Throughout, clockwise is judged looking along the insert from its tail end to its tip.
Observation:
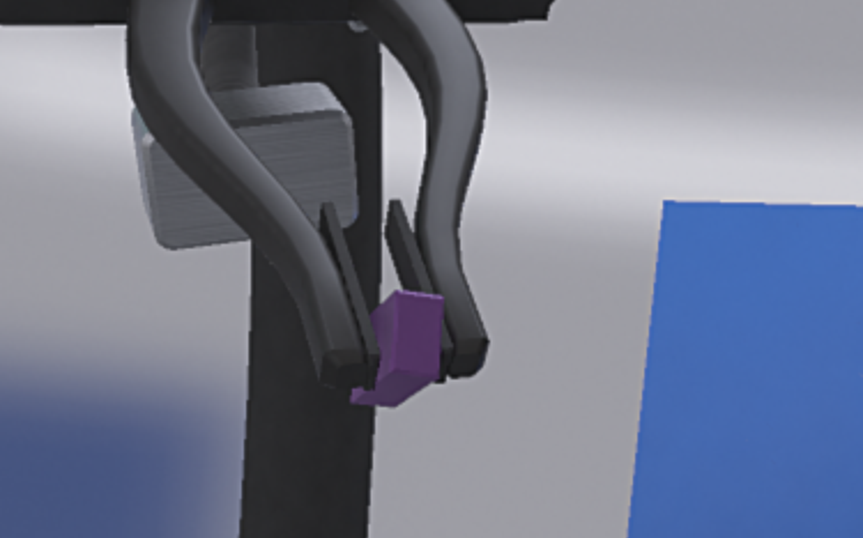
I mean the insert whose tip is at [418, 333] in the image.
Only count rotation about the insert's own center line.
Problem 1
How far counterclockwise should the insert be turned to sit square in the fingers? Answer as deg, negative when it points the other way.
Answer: -12
